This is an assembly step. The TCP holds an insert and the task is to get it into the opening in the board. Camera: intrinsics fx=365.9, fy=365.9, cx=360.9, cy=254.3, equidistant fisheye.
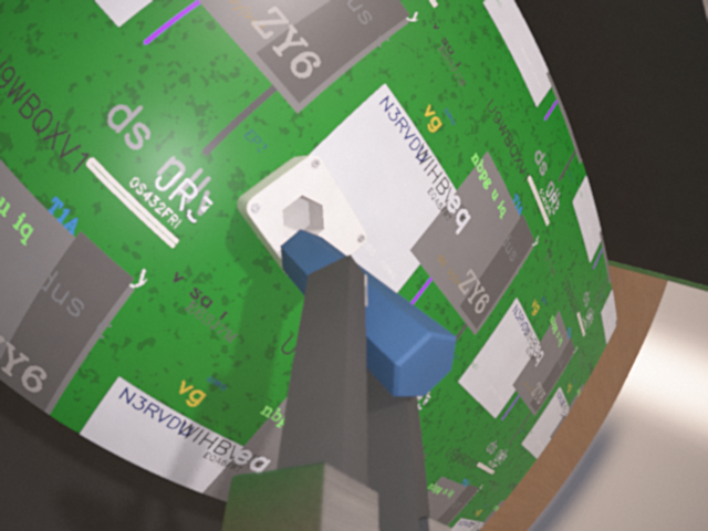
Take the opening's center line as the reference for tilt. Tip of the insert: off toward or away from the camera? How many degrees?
Toward, 3°
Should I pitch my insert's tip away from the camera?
Yes.
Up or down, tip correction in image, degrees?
Down 8°
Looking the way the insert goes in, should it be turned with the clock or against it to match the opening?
With it
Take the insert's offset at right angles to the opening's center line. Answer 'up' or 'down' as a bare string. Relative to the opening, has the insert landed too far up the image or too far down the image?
down
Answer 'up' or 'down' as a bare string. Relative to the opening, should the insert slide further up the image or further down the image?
up
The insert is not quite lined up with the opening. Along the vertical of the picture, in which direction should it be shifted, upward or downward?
Upward
